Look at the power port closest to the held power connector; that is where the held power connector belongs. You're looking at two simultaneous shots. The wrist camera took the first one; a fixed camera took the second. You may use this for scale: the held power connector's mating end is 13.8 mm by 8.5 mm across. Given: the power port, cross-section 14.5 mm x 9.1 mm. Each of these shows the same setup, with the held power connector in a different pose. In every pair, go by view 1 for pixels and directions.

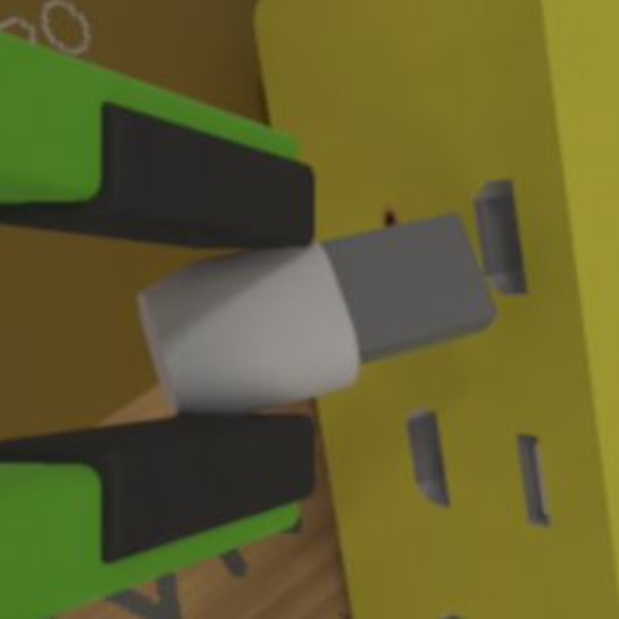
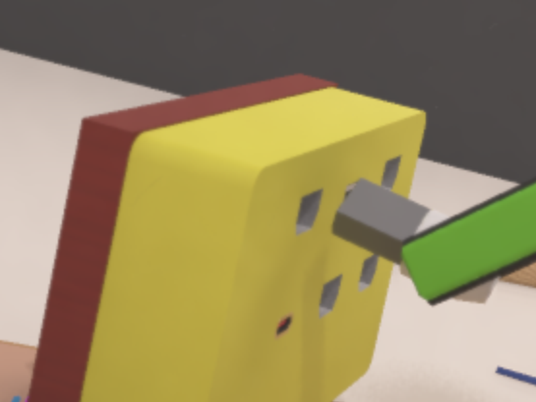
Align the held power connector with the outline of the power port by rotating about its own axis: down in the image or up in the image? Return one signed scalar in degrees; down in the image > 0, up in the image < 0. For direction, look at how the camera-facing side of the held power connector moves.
+25

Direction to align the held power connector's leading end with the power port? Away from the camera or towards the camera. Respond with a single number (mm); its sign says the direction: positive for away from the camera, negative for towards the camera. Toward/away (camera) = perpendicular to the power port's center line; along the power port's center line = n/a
+1.9

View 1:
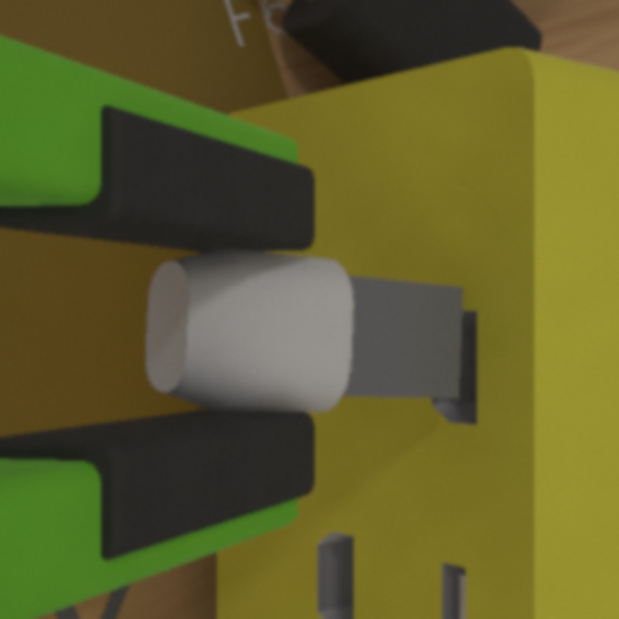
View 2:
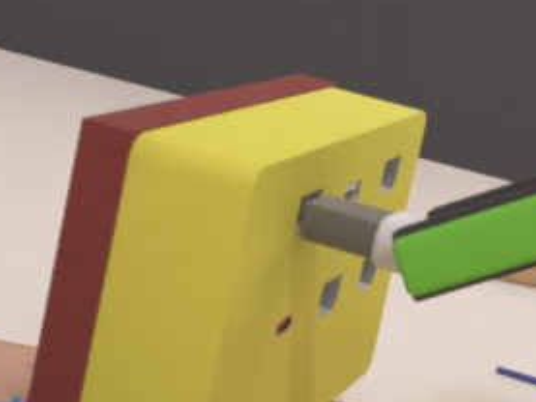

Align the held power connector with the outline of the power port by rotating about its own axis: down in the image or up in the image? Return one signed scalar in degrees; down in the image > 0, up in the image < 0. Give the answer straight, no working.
0

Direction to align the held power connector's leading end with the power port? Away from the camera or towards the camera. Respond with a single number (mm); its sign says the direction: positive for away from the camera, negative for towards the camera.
+0.2

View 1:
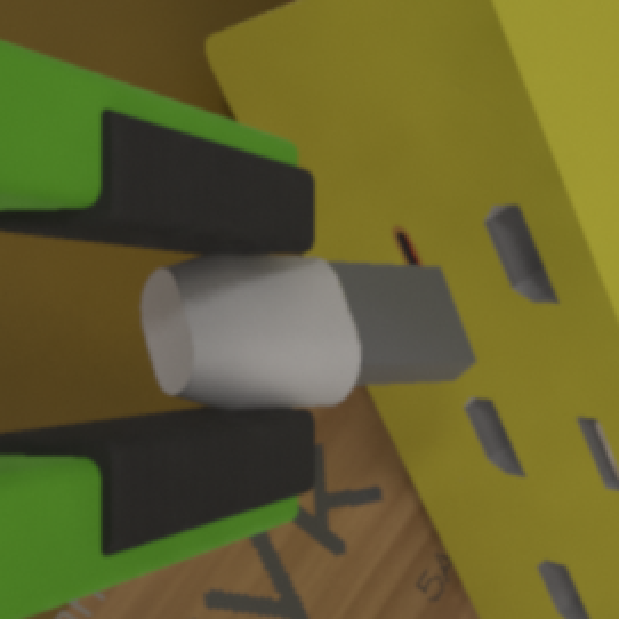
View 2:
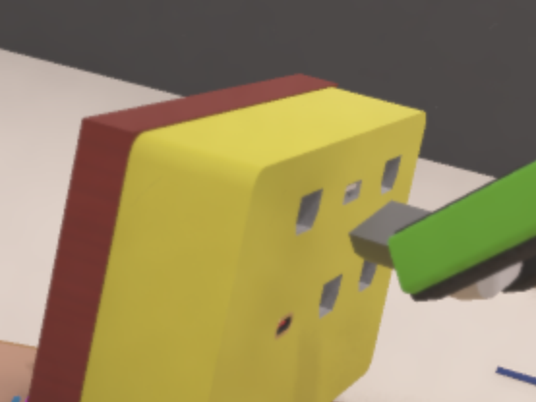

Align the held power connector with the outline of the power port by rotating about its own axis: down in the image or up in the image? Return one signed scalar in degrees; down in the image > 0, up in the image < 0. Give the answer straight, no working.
+30

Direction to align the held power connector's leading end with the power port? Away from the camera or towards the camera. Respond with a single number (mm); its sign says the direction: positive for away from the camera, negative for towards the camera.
-2.1

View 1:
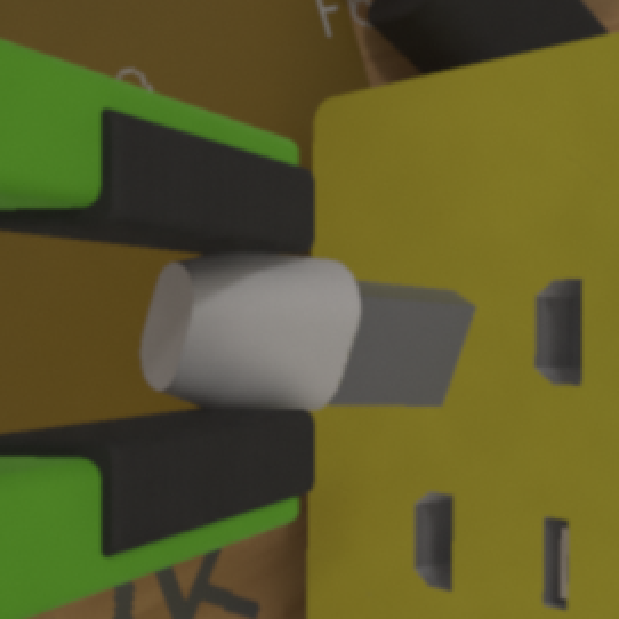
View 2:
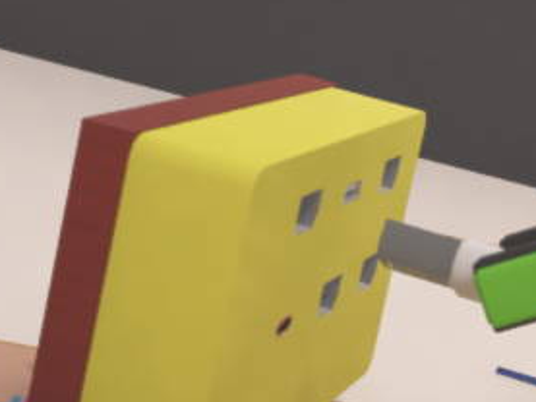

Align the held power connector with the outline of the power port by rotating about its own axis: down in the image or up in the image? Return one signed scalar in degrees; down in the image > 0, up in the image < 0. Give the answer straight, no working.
-25

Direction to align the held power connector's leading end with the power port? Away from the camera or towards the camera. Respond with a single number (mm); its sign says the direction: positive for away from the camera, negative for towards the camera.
-2.5

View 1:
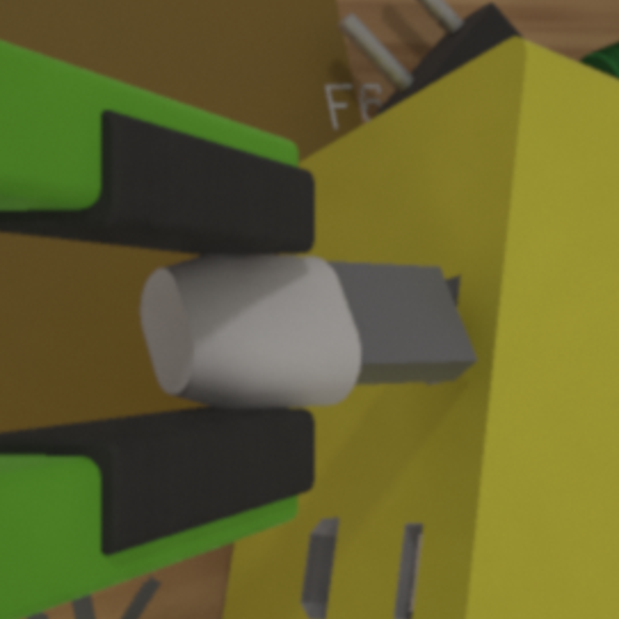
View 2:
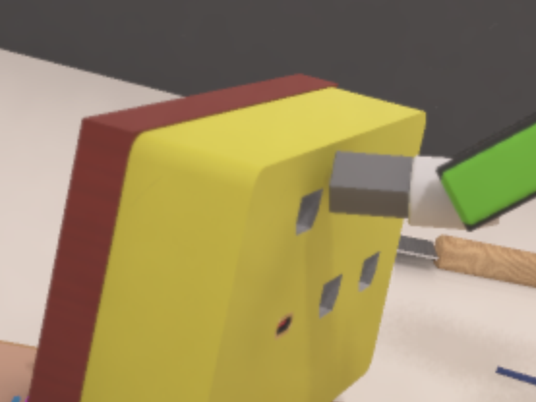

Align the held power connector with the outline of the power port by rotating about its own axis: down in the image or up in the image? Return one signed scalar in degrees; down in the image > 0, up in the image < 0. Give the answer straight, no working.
+24

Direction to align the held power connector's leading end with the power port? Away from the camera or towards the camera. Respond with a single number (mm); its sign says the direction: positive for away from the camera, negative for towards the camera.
+7.3

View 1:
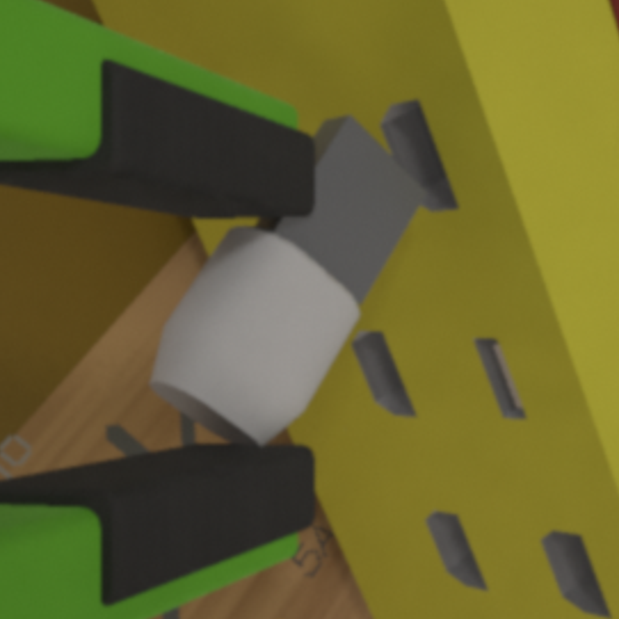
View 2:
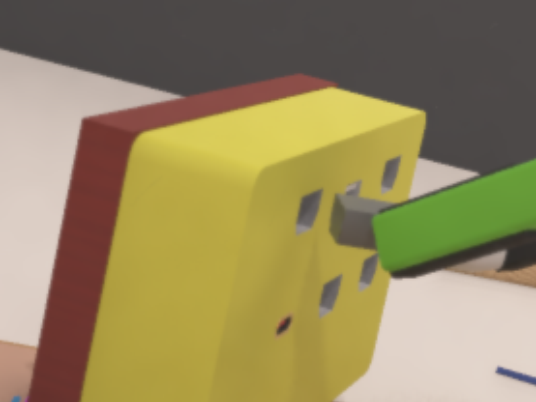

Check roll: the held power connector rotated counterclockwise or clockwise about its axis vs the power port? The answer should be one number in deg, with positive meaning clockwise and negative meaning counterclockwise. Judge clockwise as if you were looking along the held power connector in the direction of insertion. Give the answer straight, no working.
0

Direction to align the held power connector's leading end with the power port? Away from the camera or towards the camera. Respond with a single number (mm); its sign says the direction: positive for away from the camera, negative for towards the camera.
+1.4
